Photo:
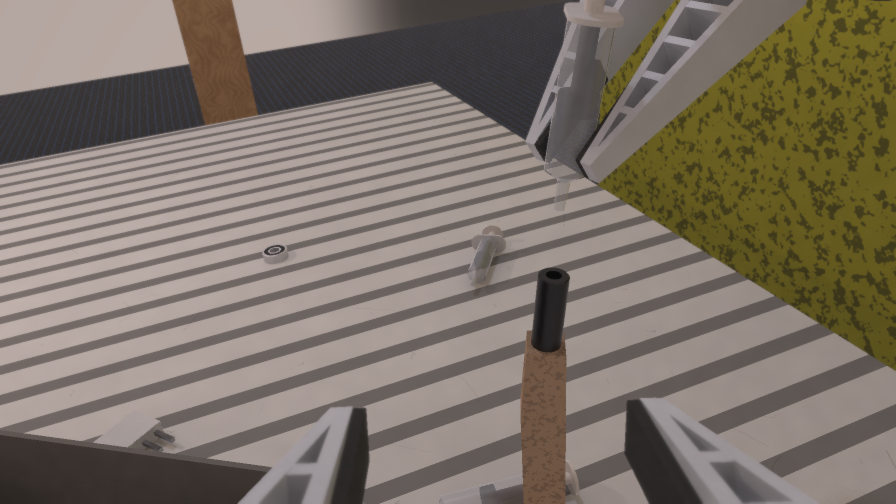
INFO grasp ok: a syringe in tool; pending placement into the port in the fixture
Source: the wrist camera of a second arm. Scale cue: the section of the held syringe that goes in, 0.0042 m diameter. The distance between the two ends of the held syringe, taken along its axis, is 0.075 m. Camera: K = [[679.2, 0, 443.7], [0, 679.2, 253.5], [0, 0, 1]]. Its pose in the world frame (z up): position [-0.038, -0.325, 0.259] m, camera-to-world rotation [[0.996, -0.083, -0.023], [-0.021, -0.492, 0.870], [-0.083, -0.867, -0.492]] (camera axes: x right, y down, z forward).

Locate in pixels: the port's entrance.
x=553, y=275

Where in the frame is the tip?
x=558, y=208

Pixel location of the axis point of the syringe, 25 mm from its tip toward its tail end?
x=572, y=133

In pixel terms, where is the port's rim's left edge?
x=545, y=274

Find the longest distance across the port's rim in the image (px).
17

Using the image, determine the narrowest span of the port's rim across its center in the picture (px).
9

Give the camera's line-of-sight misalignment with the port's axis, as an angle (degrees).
58.7

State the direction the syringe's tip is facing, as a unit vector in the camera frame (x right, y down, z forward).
[-0.07, 0.86, 0.50]

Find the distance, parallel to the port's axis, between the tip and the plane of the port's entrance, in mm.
24 mm

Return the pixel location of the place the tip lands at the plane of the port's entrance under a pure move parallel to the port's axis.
x=551, y=273

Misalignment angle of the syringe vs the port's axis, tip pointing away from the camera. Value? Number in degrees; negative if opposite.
-0.9

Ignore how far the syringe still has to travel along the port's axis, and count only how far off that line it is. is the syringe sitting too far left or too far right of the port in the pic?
too far left

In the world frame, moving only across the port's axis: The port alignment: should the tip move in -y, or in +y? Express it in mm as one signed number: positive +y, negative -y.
-1

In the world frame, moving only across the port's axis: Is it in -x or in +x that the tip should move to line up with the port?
+x

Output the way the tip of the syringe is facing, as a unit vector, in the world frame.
[-0.15, 0.01, -0.99]

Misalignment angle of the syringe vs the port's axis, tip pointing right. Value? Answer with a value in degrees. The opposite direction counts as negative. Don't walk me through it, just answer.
-3.1

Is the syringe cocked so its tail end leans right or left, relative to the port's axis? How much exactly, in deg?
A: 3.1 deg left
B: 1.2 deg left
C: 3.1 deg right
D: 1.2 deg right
C

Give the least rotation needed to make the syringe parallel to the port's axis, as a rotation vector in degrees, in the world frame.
[0, -3, 0]
